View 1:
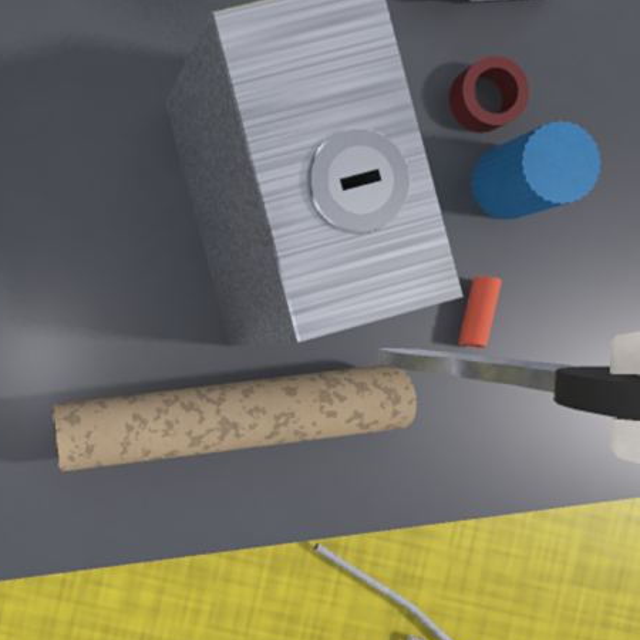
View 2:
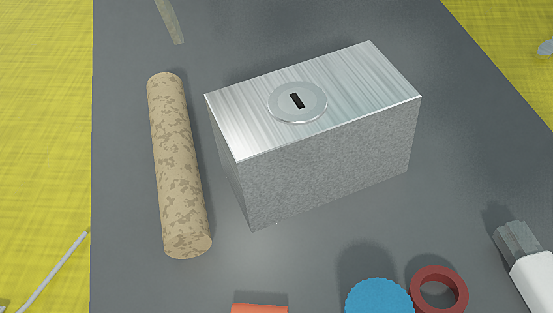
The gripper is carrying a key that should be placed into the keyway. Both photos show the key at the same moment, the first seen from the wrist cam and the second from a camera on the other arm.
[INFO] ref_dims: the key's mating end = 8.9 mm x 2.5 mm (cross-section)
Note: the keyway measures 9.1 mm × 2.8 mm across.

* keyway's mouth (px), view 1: (360, 179)
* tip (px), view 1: (384, 355)
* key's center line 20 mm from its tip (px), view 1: (487, 368)
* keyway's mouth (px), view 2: (297, 100)
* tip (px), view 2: (180, 40)
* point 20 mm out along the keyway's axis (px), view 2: (294, 58)
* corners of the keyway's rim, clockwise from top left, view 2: (289, 94), (295, 92), (305, 107), (298, 109)
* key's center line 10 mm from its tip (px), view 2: (170, 19)
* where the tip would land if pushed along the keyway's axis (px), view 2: (195, 96)
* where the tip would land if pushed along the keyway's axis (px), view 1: (313, 355)

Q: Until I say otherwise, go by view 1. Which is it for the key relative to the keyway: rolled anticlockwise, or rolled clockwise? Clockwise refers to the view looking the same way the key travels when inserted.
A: clockwise

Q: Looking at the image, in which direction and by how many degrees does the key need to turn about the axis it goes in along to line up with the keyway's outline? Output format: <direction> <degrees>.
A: counterclockwise 15

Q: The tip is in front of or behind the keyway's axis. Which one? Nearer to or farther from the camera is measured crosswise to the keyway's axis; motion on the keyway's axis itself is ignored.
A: in front

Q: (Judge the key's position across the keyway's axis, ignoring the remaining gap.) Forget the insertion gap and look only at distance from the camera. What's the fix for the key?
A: Move it away from the camera.

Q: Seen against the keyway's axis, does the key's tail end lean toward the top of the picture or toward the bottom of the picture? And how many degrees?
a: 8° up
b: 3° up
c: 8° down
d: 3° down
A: c

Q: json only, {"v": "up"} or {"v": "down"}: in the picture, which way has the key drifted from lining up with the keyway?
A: {"v": "down"}

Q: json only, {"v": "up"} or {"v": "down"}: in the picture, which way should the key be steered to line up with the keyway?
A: {"v": "up"}

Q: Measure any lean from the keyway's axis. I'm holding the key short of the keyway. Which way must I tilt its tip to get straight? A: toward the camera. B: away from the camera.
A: B
